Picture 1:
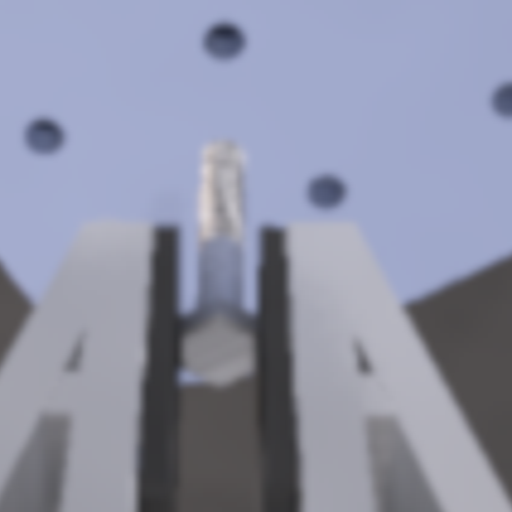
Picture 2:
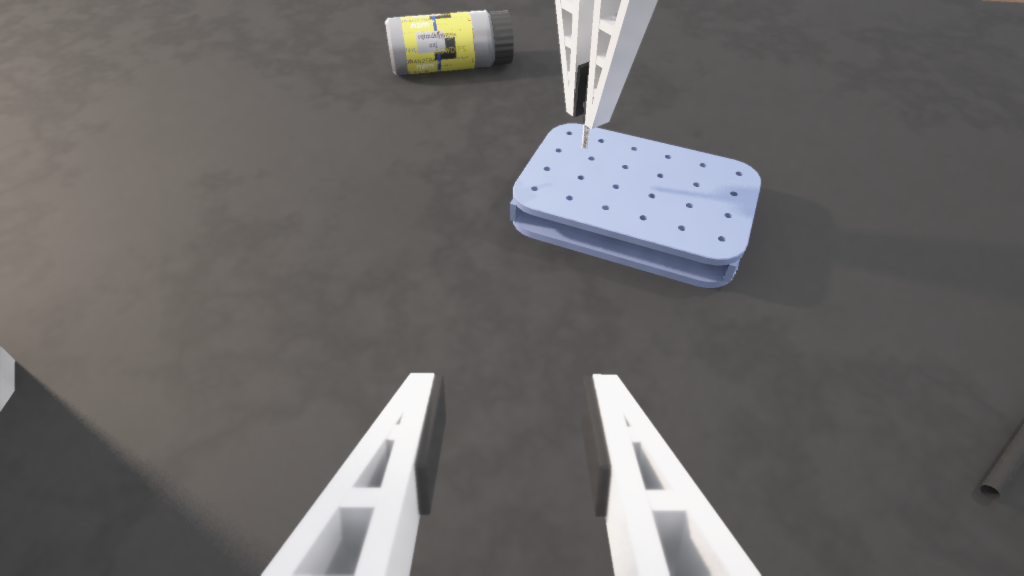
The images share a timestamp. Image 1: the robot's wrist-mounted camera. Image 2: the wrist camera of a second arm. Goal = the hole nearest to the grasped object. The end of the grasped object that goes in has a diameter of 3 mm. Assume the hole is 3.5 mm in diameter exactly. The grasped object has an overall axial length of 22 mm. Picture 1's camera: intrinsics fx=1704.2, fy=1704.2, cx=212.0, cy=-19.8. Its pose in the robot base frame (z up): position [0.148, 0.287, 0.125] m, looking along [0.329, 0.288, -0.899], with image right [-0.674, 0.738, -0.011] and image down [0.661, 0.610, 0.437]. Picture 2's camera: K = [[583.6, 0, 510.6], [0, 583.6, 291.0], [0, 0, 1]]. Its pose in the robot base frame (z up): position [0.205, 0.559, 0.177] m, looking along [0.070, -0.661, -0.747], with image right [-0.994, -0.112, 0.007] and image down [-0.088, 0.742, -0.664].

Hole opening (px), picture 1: (224, 41)
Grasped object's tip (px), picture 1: (223, 155)
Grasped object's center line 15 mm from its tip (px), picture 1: (220, 280)
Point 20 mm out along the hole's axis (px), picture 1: (223, 176)
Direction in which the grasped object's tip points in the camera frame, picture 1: [0.02, -0.44, 0.90]
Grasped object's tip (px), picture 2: (584, 147)
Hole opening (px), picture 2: (581, 177)
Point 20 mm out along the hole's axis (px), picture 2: (585, 141)
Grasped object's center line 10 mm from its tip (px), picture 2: (586, 128)
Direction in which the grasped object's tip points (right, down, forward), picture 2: [0.00, 0.67, 0.74]
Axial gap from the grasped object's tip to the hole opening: 17.1 mm
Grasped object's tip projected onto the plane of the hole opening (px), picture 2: (580, 177)
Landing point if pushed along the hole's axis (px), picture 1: (224, 42)
